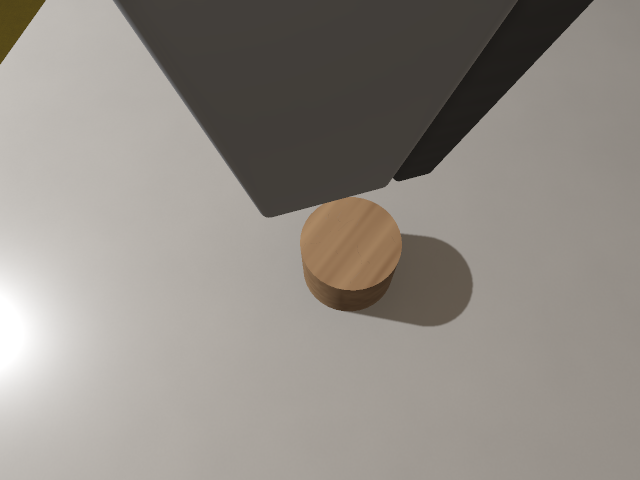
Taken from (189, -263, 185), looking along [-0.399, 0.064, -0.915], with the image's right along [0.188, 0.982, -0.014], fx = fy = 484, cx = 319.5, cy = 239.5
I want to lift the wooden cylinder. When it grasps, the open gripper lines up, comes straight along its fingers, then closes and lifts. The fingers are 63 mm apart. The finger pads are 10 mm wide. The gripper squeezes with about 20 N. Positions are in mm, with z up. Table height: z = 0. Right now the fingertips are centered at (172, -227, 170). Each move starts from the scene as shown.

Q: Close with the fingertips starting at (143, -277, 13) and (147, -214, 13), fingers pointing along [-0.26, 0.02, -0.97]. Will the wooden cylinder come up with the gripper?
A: No.

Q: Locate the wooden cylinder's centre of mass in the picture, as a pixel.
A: (349, 255)

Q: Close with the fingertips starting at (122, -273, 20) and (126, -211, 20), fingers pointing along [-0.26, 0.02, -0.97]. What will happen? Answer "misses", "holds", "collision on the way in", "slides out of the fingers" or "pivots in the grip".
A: holds

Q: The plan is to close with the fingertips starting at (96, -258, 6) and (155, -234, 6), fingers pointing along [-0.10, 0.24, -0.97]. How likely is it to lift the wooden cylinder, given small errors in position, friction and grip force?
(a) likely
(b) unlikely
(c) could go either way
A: a

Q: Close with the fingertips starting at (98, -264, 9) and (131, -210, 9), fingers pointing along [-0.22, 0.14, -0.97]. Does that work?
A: Yes.

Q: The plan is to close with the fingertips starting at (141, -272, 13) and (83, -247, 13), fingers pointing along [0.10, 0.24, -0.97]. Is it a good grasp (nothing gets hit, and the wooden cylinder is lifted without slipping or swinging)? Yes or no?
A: No

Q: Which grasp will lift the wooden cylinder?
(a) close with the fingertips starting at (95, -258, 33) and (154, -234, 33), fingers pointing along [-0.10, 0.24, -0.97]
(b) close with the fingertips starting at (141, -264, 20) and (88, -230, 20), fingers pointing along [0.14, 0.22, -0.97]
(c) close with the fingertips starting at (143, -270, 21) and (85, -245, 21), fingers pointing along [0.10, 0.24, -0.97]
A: (b)

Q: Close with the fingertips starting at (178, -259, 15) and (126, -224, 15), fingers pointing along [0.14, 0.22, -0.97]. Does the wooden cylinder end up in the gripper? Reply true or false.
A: false

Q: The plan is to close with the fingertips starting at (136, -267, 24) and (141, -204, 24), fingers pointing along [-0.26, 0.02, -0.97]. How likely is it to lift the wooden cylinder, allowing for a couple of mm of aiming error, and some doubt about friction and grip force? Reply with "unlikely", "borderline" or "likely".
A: unlikely

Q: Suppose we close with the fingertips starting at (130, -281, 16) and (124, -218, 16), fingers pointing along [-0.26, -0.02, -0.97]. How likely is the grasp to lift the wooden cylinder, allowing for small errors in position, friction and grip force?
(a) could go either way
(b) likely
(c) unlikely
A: b
